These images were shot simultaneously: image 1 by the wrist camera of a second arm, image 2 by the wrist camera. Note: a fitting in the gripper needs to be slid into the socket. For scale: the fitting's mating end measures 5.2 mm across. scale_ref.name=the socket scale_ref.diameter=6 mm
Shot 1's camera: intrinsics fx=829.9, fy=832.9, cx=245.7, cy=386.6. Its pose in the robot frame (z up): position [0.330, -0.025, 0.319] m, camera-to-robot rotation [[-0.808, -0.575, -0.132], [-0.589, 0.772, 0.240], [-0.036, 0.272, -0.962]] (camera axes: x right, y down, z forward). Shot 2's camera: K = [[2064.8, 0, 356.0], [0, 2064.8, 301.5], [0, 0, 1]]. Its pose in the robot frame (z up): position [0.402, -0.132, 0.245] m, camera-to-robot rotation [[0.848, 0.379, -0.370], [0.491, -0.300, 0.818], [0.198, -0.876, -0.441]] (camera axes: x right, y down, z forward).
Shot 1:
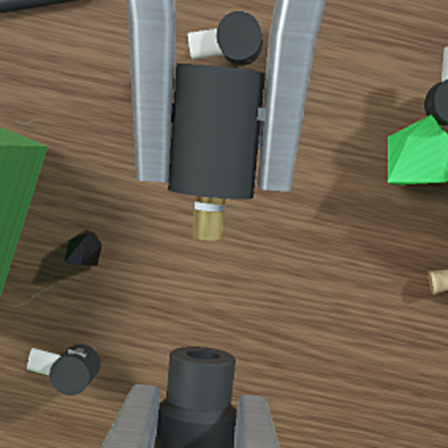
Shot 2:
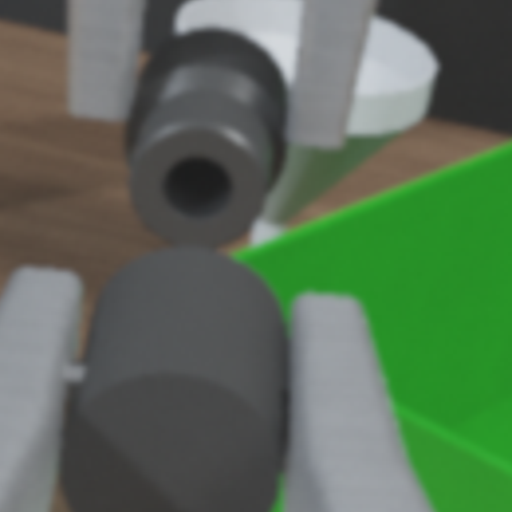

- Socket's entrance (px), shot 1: x=203, y=354
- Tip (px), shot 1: x=207, y=238
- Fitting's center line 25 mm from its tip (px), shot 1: x=219, y=87
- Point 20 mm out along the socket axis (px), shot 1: x=213, y=245
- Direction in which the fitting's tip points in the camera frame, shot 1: [-0.10, 0.95, 0.30]
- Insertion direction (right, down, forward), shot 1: [-0.11, 0.95, 0.29]
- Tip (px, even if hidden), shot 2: x=195, y=293
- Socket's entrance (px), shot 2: x=197, y=188
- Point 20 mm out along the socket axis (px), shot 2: x=180, y=287
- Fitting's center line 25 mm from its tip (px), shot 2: x=173, y=451
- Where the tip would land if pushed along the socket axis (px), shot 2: x=211, y=189
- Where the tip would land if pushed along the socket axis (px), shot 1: x=196, y=354

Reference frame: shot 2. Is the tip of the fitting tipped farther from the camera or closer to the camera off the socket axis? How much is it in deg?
0°
